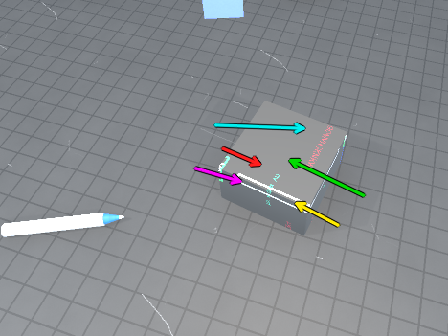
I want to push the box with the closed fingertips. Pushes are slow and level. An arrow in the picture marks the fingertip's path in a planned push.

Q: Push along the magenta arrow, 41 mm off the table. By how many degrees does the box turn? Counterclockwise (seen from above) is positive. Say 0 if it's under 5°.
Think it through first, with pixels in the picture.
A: The push goes from [195, 168] to [239, 181].
In the picture, it goes mostly right.
The center of mass is at [283, 165]. Projected to the push's height, it's at [284, 153].
The push's line passes below the center of mass.
Pushing right, below the center of mass, turns it counterclockwise.
Answer: 19
